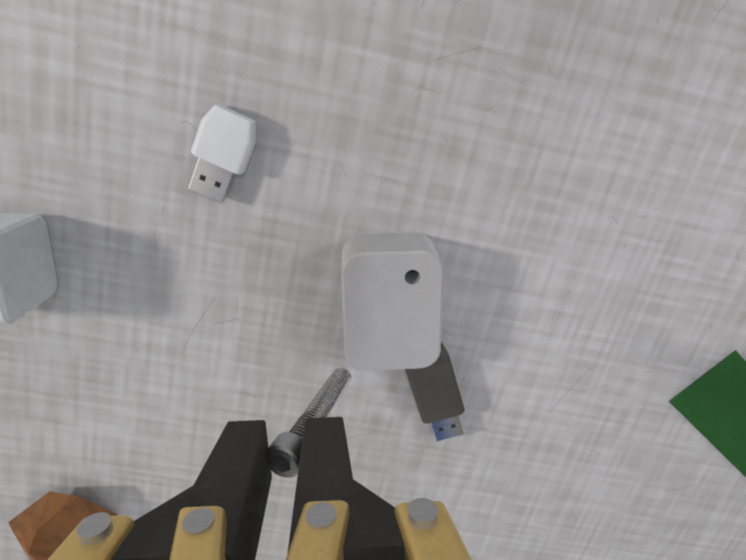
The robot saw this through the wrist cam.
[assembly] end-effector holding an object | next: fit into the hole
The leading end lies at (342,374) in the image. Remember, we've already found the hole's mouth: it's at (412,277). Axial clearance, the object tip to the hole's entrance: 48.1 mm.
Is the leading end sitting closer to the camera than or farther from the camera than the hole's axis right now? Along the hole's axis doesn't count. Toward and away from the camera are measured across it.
farther
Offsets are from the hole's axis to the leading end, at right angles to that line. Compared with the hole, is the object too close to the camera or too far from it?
Too far
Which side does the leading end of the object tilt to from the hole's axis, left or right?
right
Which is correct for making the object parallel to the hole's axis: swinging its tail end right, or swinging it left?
right
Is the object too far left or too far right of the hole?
left
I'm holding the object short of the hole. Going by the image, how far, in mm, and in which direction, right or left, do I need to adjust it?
23.5 mm, right
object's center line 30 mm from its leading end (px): (288,453)
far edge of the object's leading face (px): (343,383)
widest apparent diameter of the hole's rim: 16 px
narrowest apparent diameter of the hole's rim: 14 px
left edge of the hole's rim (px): (404,278)
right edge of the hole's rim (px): (420,276)
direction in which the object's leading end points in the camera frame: [0.31, -0.36, 0.88]
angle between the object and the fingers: 20 degrees
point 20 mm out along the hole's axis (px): (419,301)
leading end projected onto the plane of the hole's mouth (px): (345,298)
